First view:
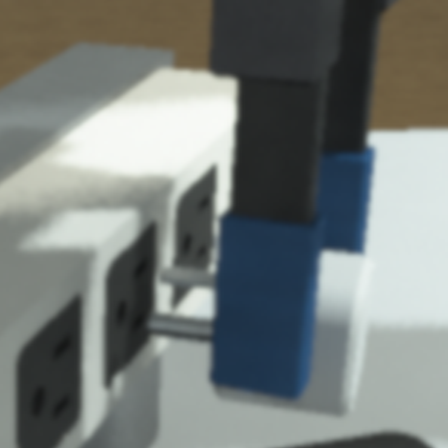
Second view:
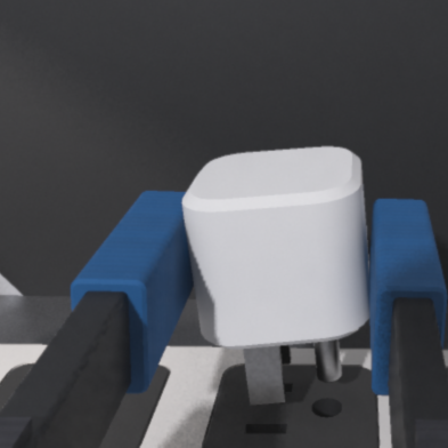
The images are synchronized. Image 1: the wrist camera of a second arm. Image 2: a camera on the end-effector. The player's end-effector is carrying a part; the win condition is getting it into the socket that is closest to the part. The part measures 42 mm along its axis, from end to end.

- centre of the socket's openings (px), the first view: (131, 304)
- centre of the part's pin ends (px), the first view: (155, 311)
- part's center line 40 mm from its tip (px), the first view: (349, 335)
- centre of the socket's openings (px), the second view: (296, 407)
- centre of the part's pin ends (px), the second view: (299, 380)
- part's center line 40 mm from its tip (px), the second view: (277, 184)
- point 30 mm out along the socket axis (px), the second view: (300, 265)
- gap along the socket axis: 5.7 mm
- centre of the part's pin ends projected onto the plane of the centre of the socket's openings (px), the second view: (298, 405)
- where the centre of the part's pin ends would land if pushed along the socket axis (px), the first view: (130, 306)
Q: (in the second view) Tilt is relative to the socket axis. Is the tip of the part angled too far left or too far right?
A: Too far right
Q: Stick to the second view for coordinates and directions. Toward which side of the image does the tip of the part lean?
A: Right
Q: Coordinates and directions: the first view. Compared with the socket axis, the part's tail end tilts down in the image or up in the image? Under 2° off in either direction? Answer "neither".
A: up
